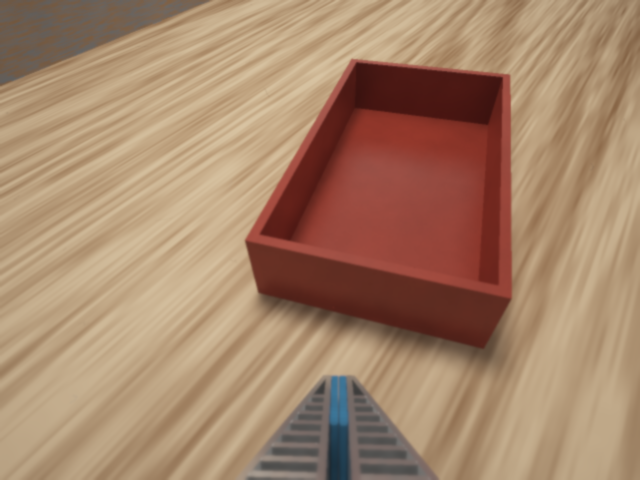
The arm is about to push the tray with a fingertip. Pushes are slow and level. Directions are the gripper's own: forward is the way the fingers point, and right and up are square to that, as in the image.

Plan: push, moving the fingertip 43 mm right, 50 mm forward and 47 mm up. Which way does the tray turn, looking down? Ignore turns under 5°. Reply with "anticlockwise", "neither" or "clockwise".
anticlockwise
